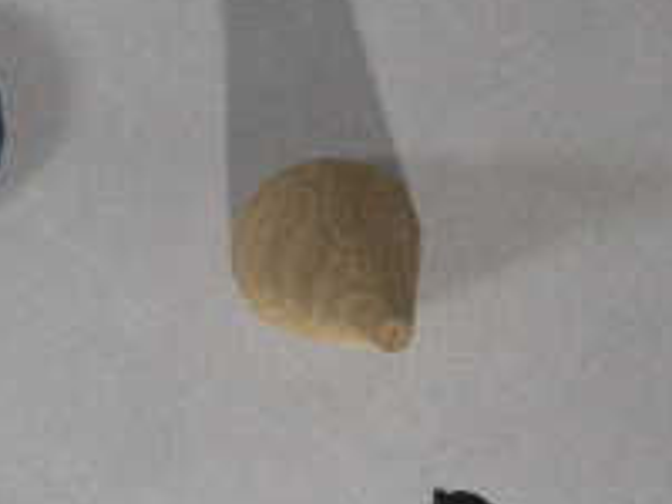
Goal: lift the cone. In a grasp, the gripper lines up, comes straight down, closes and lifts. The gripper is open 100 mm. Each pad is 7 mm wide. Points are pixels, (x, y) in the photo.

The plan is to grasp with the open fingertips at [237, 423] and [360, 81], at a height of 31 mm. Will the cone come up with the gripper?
No
